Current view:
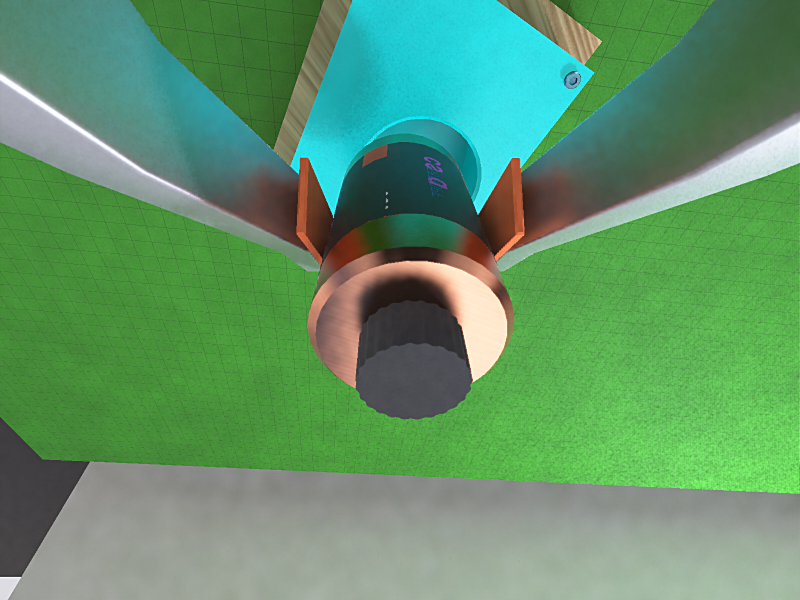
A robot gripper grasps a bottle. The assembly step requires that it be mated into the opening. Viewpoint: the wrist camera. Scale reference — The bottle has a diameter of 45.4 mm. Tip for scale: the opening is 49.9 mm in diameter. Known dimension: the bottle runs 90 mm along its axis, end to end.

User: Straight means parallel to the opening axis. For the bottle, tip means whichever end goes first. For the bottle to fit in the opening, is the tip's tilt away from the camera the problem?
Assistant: Yes
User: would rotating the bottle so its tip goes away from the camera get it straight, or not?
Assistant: no
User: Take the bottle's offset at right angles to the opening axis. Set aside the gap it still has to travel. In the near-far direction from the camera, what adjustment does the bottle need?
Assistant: Move it farther from the camera.
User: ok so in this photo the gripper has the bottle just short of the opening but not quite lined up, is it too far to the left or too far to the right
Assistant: too far to the left
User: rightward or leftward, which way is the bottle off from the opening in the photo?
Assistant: leftward
